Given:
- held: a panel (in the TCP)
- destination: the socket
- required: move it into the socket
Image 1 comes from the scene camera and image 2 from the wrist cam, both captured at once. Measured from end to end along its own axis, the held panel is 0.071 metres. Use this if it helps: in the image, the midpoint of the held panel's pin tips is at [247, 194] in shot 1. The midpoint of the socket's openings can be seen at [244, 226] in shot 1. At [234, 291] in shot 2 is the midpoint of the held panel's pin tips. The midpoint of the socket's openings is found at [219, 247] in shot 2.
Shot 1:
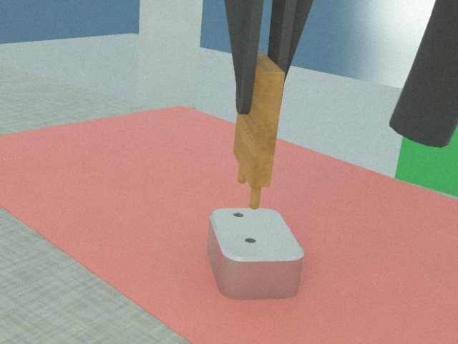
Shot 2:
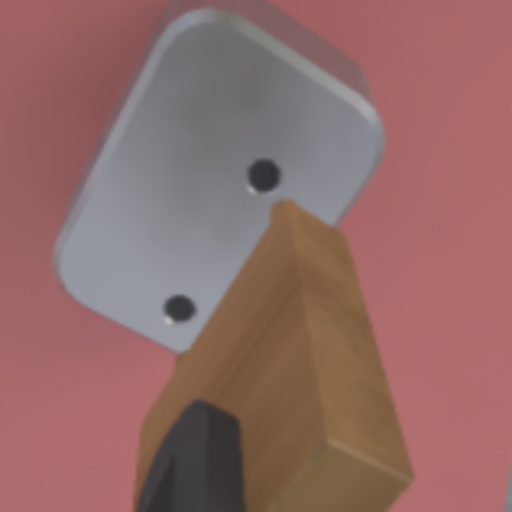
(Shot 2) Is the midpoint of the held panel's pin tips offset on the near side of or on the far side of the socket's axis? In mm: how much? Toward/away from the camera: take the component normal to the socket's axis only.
Near side, 2.6 mm
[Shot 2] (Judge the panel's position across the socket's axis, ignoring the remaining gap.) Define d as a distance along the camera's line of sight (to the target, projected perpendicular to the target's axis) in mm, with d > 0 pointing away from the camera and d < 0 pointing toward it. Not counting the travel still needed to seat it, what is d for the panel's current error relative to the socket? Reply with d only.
-2.6
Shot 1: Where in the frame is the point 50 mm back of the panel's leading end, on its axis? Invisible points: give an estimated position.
[258, 103]
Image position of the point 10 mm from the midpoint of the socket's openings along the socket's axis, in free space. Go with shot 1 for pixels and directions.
[246, 209]
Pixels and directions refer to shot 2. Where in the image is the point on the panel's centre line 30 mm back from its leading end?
[238, 389]
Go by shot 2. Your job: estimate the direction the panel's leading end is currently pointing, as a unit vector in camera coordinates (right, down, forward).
[-0.03, -0.63, 0.78]
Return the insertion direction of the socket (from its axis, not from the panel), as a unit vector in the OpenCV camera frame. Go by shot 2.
[0.00, -0.66, 0.75]
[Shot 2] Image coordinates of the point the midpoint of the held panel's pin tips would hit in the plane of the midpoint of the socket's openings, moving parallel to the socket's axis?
[234, 234]
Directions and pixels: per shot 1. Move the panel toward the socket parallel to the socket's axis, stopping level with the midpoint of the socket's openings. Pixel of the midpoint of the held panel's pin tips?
[243, 229]
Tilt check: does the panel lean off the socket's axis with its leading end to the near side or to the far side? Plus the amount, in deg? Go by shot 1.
Far side, 3°
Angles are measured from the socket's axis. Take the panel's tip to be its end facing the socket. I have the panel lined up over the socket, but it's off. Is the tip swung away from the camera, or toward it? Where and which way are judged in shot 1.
Away from the camera.
